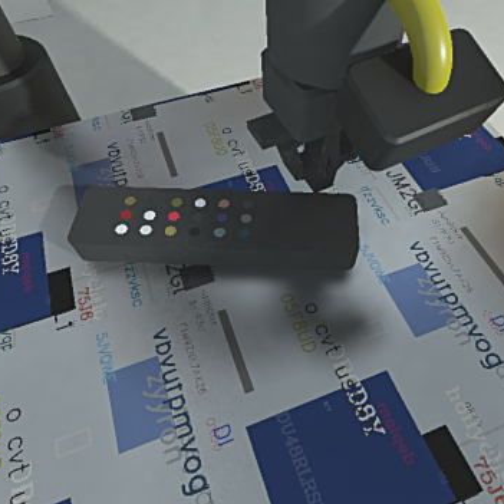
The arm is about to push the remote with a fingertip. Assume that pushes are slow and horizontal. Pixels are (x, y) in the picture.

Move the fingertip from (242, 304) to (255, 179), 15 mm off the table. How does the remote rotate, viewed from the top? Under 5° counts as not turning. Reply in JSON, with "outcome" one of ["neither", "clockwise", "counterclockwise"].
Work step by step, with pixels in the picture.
In the picture, it goes mostly up.
The center of mass is at (217, 226).
The push's line passes right of the center of mass.
Pushing up, right of the center of mass, turns it counterclockwise.
Answer: {"outcome": "counterclockwise"}
